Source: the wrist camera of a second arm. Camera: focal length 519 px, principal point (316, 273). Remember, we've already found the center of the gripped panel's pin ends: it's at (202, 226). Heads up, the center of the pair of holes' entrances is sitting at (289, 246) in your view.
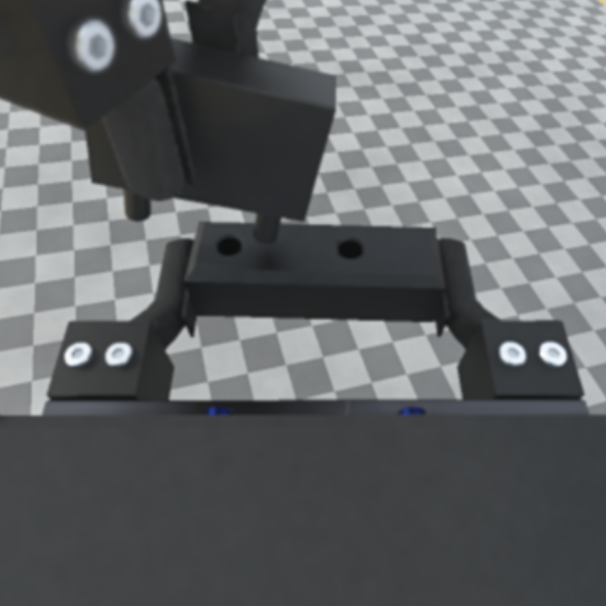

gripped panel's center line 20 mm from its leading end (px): (208, 153)
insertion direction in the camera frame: [0.00, 0.62, 0.78]
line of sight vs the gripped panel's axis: 45 deg
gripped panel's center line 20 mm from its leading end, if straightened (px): (185, 153)
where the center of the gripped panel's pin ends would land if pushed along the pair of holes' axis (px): (206, 243)

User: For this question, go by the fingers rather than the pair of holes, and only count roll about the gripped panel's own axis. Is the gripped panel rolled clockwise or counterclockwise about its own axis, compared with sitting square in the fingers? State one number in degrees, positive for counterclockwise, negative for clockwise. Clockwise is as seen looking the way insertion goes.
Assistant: 25

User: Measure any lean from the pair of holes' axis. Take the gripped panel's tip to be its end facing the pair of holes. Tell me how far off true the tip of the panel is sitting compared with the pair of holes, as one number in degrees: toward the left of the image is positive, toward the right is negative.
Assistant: 13°

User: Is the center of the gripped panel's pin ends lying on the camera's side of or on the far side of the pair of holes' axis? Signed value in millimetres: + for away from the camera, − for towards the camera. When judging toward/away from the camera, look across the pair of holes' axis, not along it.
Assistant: 4.5

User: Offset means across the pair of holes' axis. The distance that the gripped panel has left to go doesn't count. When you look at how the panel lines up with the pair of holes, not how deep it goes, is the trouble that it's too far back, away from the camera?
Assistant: Yes
